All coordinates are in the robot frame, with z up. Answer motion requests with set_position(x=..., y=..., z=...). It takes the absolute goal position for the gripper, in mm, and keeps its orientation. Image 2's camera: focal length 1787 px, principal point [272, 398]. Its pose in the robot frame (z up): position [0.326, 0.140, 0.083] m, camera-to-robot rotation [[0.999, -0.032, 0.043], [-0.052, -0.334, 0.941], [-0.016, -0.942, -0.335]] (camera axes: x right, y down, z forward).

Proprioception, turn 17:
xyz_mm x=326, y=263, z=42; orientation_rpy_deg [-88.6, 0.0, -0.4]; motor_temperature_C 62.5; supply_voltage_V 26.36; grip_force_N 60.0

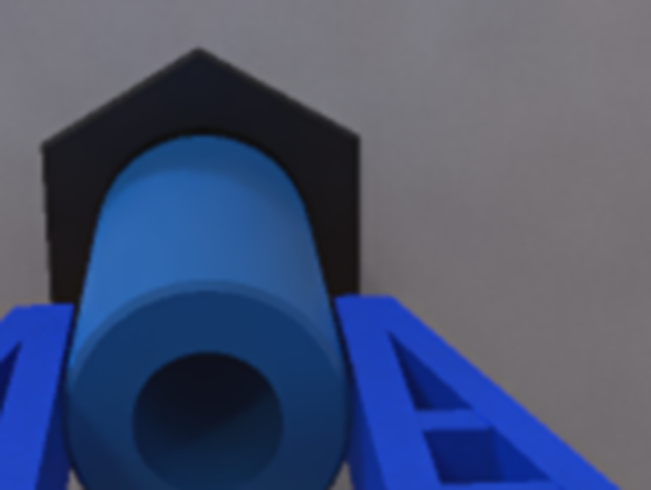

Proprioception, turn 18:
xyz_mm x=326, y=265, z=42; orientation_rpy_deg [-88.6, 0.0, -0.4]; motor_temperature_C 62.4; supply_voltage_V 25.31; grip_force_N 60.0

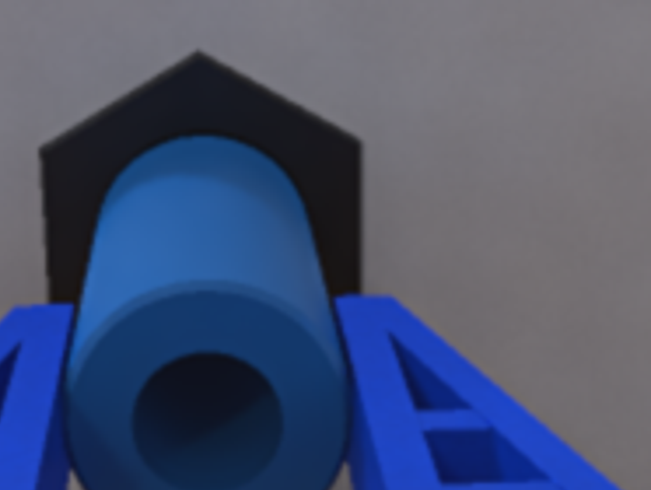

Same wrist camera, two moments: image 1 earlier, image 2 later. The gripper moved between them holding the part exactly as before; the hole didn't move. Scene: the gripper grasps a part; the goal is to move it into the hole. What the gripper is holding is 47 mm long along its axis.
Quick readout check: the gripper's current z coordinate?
42 mm
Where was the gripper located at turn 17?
x=326, y=263, z=42
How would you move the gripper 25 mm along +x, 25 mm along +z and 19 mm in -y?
set_position(x=351, y=246, z=67)
